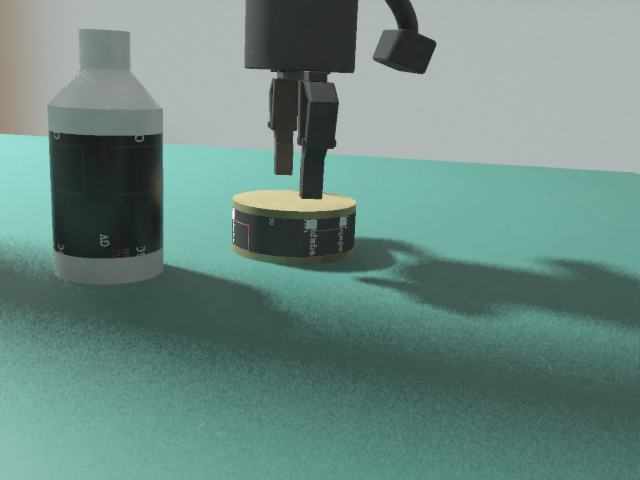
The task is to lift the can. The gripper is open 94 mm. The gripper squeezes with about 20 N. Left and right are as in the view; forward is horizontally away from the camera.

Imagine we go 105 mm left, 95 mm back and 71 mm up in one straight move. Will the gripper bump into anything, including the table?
No
